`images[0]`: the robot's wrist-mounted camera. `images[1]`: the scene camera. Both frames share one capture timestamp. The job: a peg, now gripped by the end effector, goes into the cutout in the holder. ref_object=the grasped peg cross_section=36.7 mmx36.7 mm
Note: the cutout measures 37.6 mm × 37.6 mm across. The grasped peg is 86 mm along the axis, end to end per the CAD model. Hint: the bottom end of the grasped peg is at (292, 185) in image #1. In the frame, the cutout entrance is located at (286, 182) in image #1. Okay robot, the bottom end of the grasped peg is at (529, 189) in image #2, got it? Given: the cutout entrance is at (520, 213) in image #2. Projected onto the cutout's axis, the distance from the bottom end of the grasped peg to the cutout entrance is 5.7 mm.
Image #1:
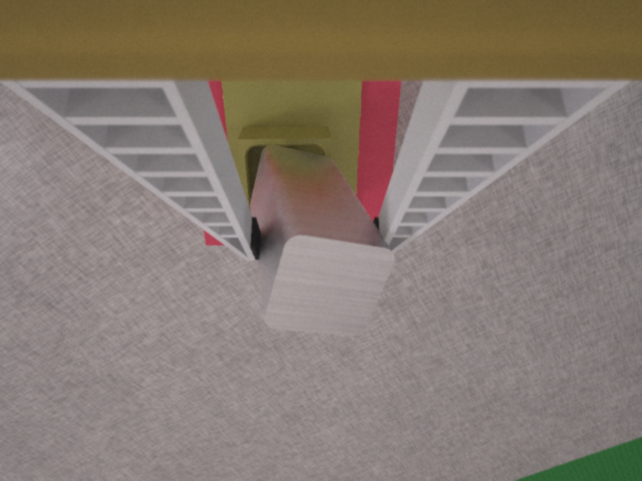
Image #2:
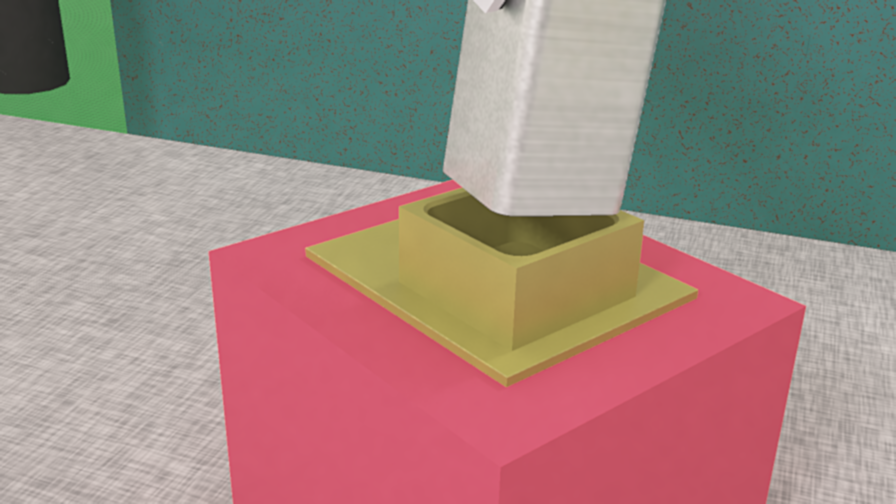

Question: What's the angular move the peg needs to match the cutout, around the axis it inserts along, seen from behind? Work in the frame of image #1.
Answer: 16 degrees counterclockwise

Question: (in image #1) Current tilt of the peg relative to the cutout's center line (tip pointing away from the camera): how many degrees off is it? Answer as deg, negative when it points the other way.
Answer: 0

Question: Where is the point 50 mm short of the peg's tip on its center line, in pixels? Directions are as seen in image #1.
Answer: (309, 235)

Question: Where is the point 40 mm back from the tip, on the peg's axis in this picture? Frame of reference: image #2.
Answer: (557, 35)

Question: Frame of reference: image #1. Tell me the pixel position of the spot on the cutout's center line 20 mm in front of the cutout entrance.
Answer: (285, 198)

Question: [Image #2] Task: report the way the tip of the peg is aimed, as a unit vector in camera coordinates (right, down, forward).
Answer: [-0.14, 0.92, 0.37]

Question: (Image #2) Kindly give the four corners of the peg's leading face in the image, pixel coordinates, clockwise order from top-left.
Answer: (437, 166), (555, 167), (627, 214), (498, 215)

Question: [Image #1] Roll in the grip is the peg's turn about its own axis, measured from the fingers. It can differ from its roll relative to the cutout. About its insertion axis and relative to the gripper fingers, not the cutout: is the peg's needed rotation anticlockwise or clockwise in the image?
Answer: anticlockwise

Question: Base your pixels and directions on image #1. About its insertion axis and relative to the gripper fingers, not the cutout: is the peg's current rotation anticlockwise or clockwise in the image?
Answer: clockwise

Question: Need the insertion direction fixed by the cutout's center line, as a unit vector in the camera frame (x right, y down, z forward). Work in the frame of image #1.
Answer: [-0.04, -0.50, 0.87]

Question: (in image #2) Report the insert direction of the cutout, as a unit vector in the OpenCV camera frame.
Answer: [-0.02, 0.90, 0.44]

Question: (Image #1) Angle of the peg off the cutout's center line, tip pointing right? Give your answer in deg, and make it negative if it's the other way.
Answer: -8

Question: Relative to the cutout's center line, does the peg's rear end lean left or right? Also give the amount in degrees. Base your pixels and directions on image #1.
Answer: right, 8°

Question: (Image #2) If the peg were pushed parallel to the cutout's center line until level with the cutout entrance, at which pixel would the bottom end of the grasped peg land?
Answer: (528, 209)

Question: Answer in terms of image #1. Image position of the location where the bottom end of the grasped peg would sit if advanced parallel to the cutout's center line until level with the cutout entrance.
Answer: (292, 181)

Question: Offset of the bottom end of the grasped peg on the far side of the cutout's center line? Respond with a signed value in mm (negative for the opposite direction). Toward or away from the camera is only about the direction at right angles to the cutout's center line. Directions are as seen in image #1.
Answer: -0.6

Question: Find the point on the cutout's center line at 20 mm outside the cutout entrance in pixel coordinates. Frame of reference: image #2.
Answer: (524, 140)
